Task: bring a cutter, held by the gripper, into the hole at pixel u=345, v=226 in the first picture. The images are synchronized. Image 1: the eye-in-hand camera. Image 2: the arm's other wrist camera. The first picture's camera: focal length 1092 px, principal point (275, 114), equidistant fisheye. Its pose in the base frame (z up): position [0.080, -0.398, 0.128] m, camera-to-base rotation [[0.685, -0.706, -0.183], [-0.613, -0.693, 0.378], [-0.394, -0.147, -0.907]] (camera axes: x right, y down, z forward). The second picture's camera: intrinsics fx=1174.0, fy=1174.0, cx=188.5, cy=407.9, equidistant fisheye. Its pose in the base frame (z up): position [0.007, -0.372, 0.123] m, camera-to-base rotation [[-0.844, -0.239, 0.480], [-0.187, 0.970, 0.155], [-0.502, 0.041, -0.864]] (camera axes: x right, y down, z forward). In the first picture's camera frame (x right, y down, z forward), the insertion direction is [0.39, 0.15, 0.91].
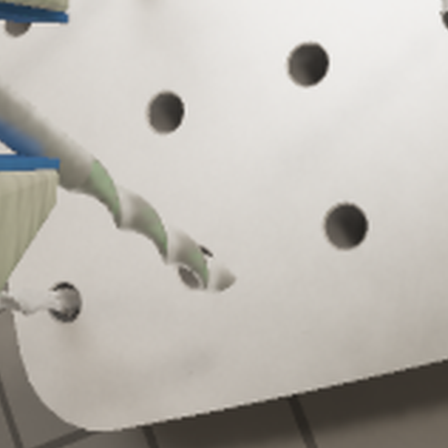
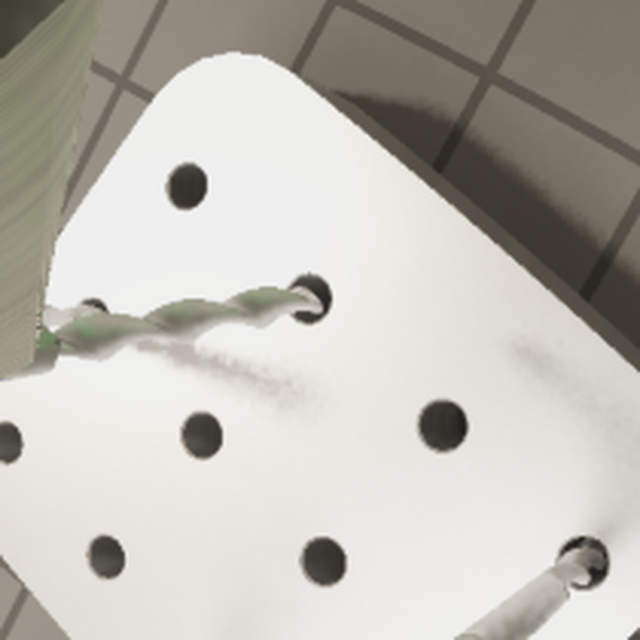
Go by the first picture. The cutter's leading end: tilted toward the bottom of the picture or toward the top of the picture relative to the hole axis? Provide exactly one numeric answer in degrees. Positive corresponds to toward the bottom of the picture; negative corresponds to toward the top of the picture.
17

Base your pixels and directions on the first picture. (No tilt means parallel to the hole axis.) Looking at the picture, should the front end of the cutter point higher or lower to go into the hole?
higher

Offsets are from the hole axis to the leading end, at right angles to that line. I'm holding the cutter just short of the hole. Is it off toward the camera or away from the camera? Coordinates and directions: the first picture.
It's off away from the camera.

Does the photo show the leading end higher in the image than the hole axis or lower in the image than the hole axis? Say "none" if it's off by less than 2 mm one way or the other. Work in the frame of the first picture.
Lower

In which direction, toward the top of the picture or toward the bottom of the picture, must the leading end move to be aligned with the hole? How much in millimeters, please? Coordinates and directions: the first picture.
Up, 6.7 mm

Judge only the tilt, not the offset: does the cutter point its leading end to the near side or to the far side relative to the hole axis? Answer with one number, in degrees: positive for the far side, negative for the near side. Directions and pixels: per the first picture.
0

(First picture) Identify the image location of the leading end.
(220, 284)

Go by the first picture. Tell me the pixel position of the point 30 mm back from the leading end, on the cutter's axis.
(54, 154)

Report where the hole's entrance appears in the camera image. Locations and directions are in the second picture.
(308, 298)

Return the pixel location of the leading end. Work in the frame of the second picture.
(308, 299)

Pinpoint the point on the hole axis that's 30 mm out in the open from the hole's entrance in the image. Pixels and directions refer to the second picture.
(146, 282)

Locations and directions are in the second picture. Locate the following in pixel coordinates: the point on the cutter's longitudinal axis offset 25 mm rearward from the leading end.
(71, 343)

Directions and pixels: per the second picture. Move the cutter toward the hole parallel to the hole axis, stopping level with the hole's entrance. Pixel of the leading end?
(387, 308)

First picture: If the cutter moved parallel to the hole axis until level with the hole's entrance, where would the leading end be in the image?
(295, 285)

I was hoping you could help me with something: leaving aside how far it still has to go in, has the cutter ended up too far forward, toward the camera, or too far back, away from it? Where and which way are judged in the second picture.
forward

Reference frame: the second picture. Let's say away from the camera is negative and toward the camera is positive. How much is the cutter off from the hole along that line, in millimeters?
+8.4 mm
